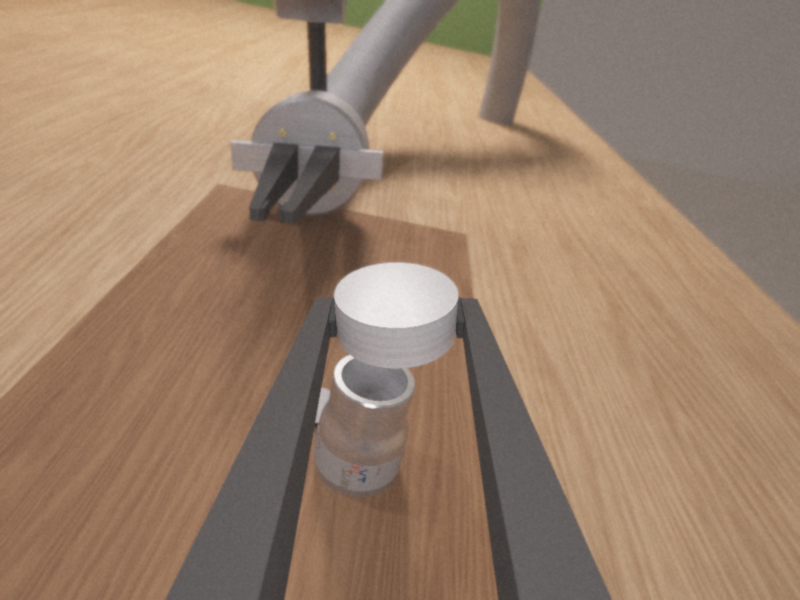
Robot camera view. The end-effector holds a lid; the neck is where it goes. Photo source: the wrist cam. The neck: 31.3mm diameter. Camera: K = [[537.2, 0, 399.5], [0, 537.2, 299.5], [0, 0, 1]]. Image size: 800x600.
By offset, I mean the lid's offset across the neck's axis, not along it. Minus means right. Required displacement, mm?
3.8 mm
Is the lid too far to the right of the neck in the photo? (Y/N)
Y
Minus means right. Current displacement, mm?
-3.8 mm
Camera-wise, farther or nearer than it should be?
Nearer
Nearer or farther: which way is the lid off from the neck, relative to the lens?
Nearer
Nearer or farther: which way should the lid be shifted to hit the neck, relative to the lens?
Farther
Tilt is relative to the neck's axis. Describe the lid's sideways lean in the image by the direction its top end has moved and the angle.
Left, 11°
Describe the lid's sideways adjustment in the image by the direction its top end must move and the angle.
Right, 11°
